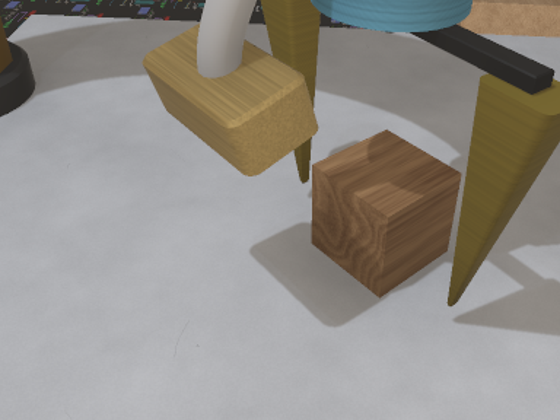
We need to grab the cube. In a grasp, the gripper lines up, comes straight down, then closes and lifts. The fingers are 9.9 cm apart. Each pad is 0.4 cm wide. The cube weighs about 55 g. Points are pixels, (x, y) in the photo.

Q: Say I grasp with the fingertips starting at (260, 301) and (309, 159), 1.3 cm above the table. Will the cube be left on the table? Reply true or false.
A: true
